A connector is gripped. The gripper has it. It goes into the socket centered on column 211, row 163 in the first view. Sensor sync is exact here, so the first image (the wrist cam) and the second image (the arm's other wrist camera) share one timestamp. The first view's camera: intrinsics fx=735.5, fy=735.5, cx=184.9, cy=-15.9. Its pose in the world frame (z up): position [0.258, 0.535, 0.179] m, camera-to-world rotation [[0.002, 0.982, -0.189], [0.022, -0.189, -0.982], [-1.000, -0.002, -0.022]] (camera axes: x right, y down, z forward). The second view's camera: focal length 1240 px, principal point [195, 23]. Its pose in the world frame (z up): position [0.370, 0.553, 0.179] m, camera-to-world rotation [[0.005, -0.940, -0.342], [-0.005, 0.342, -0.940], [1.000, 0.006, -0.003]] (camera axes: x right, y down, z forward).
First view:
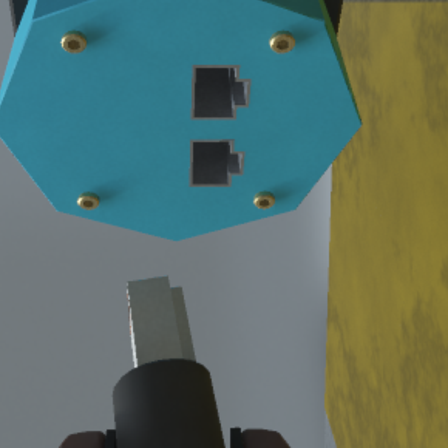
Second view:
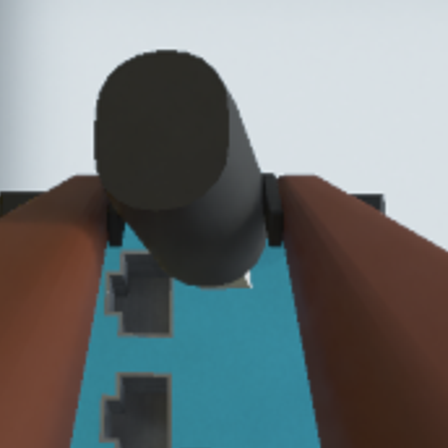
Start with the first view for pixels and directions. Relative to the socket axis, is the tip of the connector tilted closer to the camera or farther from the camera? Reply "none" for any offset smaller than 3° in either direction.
none
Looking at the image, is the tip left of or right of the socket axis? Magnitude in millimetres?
left, 12 mm
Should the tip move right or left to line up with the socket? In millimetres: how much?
right, 12 mm
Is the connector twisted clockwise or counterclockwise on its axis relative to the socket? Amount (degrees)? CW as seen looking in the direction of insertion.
0°
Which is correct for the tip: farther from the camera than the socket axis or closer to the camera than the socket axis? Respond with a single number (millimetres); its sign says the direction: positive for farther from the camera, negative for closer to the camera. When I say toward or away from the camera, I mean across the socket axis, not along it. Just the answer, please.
-1
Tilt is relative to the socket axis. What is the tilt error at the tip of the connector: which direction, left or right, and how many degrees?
Left, 9°
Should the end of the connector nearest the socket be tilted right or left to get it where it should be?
right
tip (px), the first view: [148, 299]
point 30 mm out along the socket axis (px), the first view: [219, 304]
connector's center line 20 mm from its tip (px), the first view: [167, 426]
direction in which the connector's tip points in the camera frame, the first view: [-0.17, -0.54, 0.82]
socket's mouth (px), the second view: [146, 293]
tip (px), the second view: [225, 245]
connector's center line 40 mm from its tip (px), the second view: [174, 152]
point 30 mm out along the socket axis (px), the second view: [138, 240]
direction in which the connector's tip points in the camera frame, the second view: [0.16, 0.40, 0.90]
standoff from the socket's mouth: 29 mm
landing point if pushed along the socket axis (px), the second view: [221, 296]
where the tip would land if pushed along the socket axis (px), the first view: [151, 162]
